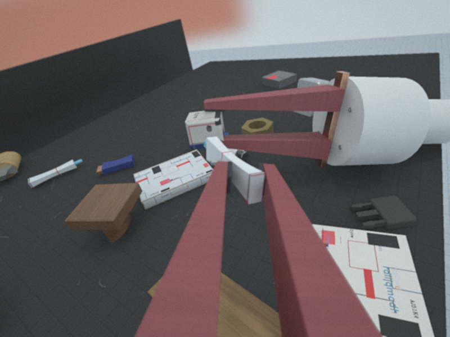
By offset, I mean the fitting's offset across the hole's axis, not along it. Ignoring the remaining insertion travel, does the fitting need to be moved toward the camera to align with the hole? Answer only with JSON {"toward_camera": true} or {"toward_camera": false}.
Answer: {"toward_camera": true}

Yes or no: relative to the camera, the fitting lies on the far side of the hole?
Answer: Yes

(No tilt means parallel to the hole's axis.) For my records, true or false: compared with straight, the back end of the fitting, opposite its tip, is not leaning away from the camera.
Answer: True

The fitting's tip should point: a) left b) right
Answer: b

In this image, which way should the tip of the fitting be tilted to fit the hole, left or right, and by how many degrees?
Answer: Right, 23.3 degrees

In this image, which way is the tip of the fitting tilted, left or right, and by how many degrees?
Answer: Left, 23.3 degrees
